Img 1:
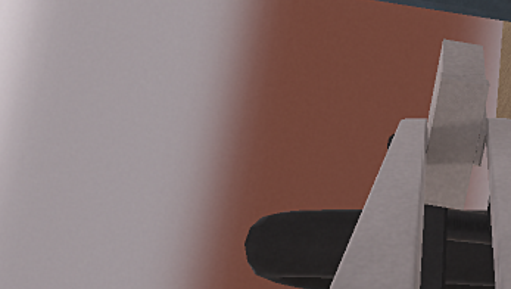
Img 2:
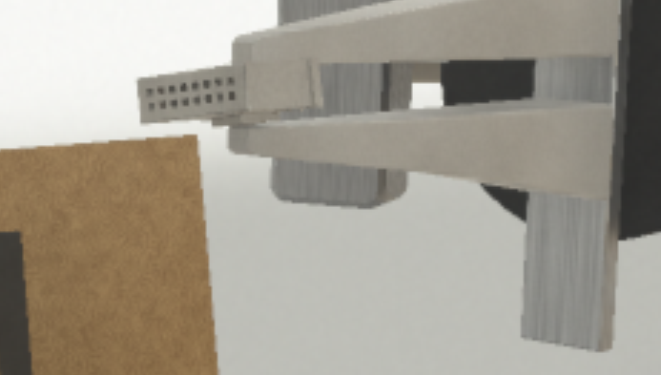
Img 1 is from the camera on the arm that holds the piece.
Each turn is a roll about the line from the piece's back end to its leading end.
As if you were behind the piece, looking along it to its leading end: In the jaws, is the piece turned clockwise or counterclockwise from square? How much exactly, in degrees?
11° clockwise
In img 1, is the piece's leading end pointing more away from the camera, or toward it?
Away
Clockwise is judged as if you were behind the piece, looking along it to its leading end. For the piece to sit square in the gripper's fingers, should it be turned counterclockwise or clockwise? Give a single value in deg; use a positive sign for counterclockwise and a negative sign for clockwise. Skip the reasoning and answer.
11
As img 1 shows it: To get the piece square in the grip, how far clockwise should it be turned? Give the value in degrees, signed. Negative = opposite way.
-11
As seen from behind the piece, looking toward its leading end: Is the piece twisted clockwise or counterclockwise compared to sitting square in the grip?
Clockwise
